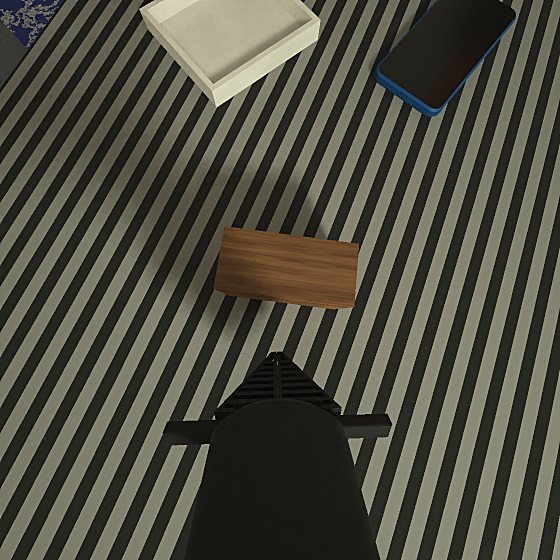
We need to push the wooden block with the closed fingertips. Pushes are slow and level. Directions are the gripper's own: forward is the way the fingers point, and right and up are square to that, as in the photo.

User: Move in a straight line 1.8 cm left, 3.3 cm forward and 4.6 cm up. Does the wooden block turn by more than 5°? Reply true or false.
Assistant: true
